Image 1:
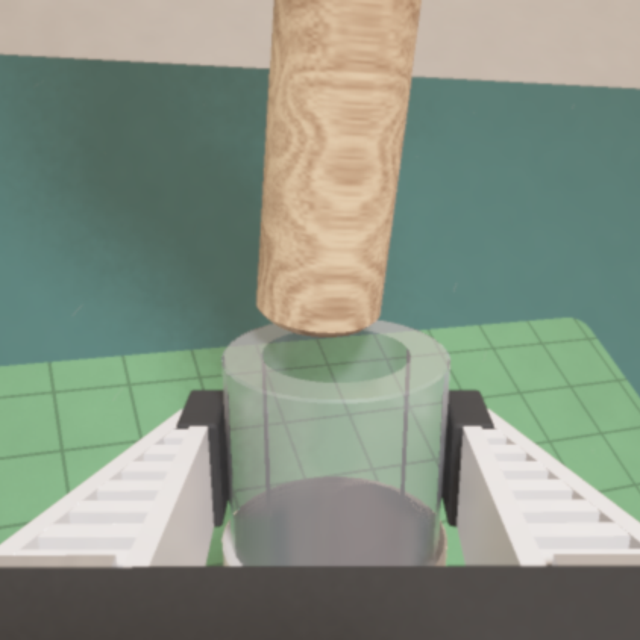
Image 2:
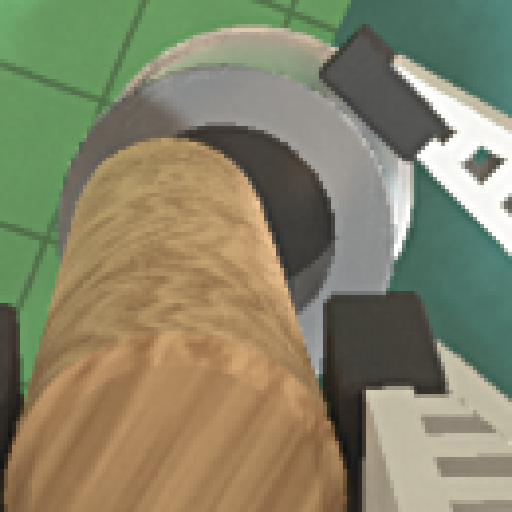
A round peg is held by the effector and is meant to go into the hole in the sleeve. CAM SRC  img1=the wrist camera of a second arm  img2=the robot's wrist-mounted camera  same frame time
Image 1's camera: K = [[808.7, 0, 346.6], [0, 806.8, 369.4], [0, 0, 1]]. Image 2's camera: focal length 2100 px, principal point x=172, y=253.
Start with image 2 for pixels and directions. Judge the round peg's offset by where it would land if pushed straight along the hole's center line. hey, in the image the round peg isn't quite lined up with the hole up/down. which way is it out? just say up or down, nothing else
up
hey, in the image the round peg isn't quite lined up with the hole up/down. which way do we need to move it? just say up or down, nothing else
down
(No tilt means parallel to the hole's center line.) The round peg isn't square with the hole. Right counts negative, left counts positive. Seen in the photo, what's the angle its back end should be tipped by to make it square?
7°
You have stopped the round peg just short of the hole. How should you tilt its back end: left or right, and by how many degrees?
Left, 7°
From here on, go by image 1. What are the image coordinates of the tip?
x=317, y=314
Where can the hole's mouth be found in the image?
x=336, y=353
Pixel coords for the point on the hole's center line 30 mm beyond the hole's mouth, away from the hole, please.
x=337, y=160
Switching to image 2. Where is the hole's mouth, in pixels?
x=223, y=234
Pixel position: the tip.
x=168, y=231
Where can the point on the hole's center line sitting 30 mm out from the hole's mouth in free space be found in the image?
x=193, y=288
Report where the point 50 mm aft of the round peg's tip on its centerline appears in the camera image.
x=170, y=330
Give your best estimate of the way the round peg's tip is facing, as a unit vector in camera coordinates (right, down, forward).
[-0.01, -0.17, 0.99]
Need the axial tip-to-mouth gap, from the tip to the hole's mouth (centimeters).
0.48 cm
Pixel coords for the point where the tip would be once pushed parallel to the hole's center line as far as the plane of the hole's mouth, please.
x=173, y=224
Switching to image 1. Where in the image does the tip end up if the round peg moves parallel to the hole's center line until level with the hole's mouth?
x=317, y=342
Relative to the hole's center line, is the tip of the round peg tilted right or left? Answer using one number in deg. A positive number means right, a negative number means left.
-5
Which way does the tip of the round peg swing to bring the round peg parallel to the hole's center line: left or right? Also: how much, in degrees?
right, 5°
